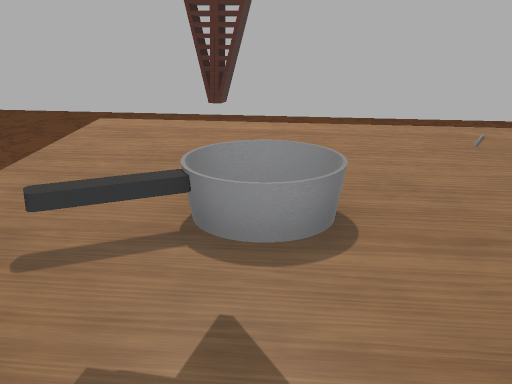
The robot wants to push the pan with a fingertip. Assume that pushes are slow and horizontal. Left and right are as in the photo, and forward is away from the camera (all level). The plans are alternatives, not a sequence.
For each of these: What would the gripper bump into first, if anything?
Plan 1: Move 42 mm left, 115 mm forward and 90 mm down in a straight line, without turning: The pan
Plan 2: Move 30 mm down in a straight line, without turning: Nothing
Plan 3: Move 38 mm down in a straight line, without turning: Nothing
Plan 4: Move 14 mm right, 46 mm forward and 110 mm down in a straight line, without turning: The pan
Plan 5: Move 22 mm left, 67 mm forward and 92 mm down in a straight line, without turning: The pan
